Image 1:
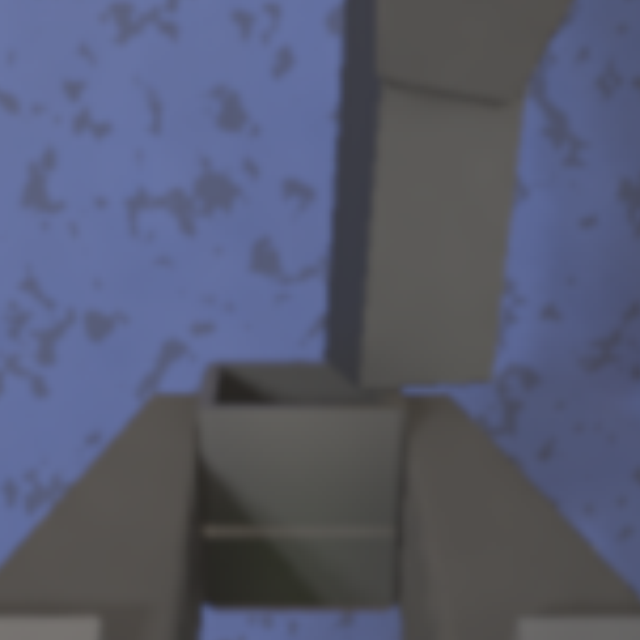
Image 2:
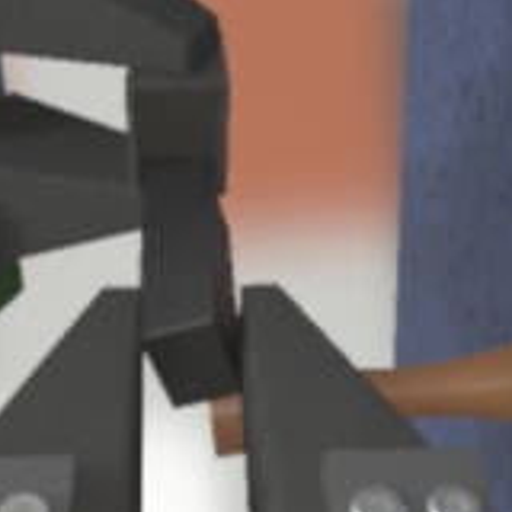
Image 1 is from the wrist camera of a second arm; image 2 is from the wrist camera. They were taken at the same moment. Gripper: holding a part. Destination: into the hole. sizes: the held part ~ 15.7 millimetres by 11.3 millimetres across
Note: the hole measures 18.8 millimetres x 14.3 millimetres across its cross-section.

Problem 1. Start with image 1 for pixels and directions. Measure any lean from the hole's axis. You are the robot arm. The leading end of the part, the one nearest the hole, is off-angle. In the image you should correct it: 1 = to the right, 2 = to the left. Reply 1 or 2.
1

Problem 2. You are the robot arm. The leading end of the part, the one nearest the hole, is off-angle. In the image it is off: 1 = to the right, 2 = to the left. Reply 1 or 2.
2

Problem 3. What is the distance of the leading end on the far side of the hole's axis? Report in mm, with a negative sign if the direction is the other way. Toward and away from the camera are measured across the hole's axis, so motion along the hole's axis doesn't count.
2.4

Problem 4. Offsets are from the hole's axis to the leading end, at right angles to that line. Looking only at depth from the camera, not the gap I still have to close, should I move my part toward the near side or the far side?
Toward the near side.

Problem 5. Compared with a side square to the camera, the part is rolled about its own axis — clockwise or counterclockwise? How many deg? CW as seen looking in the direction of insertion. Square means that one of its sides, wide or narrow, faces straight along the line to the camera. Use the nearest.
25 degrees counterclockwise

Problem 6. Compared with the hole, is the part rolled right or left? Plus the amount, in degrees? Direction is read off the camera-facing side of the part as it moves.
18 degrees right

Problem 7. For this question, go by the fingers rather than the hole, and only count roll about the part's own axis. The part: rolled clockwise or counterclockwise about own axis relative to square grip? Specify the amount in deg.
18 degrees counterclockwise

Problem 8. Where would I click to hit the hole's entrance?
(301, 384)

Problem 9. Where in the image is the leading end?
(405, 373)

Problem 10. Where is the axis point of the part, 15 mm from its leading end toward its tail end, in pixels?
(417, 238)

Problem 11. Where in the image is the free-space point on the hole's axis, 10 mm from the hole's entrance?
(302, 295)

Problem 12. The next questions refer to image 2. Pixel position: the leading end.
(187, 202)

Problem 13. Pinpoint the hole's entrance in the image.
(178, 141)

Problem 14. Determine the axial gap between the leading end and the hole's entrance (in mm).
0.8

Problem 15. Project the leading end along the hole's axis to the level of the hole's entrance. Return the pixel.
(187, 200)

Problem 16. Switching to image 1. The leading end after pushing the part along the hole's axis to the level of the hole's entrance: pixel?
(405, 380)
